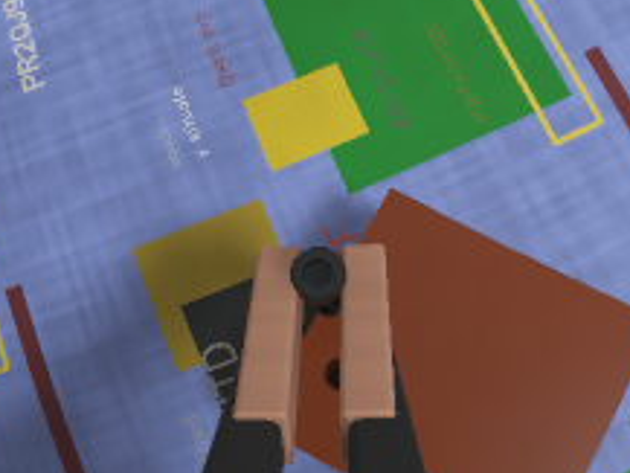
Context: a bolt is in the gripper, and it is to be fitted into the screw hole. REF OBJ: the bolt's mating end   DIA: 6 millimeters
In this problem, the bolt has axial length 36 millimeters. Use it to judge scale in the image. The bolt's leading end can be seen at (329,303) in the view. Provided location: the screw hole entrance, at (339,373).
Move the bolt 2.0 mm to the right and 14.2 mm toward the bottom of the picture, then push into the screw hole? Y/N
Yes. It's already straight, so go ahead.
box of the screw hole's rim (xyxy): [323, 358, 355, 389]
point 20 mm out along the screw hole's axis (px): (335,367)
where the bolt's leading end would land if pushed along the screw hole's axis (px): (330,306)
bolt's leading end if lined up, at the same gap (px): (338,372)
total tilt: 0.0 deg
